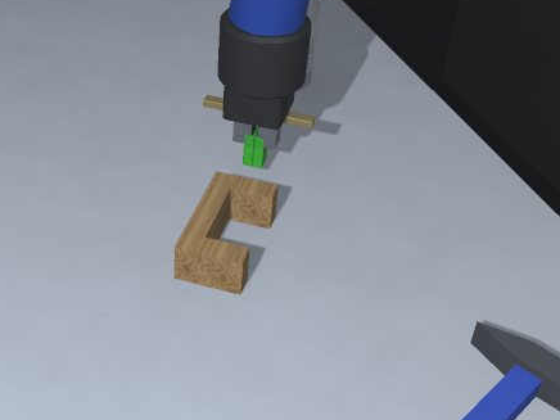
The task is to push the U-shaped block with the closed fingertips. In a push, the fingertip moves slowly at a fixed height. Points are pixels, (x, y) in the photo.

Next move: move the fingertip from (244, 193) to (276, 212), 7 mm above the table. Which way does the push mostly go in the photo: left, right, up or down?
right

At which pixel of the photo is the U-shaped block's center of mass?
(219, 228)

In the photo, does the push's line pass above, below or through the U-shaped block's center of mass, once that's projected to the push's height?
Above it

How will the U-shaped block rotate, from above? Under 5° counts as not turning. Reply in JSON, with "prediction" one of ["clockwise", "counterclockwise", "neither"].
{"prediction": "clockwise"}
